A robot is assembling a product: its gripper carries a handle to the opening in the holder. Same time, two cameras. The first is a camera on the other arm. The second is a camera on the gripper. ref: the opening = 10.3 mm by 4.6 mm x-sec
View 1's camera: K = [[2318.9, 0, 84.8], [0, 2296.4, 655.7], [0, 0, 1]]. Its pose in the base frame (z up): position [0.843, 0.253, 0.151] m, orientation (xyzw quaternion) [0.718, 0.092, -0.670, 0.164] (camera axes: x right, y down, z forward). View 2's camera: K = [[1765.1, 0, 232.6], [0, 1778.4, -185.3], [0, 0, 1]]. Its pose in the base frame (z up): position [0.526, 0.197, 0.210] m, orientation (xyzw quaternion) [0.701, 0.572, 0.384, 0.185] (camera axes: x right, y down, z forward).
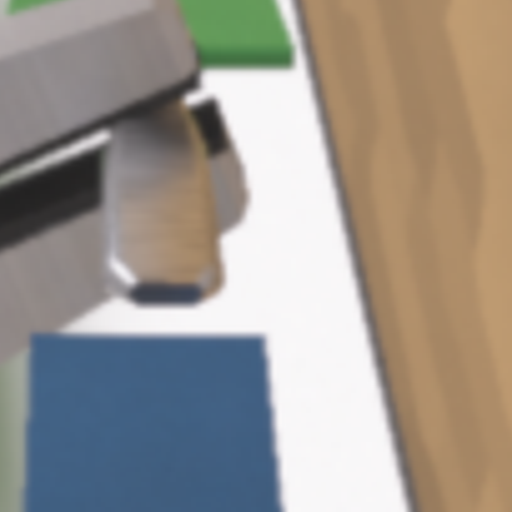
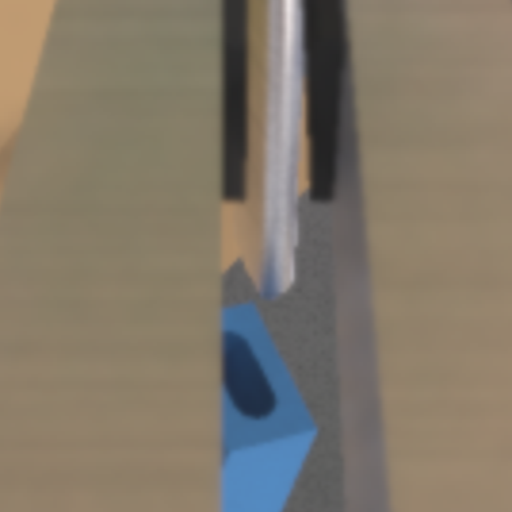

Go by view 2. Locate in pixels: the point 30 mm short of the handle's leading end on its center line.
(267, 69)
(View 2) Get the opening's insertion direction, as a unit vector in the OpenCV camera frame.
[-0.24, 0.79, 0.57]
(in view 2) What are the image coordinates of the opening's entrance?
(241, 374)
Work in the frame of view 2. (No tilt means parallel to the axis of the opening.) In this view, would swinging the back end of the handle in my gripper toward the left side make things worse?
Yes
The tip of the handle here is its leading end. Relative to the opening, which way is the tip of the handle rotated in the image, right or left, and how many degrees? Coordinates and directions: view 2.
Right, 11 degrees
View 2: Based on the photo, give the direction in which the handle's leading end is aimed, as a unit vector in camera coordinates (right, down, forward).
[0.00, 0.75, 0.66]
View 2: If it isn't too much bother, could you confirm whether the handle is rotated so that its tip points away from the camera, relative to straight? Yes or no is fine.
Yes
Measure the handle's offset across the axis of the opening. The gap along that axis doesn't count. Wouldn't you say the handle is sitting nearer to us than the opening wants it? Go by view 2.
No
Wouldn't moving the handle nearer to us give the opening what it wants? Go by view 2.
Yes
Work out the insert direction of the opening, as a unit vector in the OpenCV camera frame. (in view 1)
[0.00, 0.66, -0.75]
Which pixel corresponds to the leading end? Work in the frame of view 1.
(166, 295)
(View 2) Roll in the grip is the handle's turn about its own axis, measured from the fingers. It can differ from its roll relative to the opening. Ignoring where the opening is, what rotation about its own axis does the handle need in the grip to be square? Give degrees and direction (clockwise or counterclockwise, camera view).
24° clockwise
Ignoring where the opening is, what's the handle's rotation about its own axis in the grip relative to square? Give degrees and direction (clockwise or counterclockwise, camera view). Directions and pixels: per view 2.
24° counterclockwise
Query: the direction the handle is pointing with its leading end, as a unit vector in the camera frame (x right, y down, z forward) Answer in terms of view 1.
[-0.01, 0.45, -0.90]
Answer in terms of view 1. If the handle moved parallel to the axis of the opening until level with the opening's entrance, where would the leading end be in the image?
(170, 401)
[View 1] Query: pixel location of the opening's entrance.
(147, 393)
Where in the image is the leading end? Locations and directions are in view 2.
(262, 276)
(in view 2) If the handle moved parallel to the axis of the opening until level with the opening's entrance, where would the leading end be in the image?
(229, 362)
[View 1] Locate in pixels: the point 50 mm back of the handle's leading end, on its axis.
(153, 127)
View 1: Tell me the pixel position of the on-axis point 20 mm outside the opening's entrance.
(142, 237)
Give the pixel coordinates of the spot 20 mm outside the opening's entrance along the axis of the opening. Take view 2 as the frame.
(294, 241)
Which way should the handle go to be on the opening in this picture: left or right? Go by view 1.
left
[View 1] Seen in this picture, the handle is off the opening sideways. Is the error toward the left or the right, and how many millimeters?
Toward the right, 1.6 mm
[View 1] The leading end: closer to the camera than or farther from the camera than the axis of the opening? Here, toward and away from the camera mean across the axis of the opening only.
Farther
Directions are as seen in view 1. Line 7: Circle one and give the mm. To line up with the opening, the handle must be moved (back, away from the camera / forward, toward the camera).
Forward, toward the camera, 0.8 mm
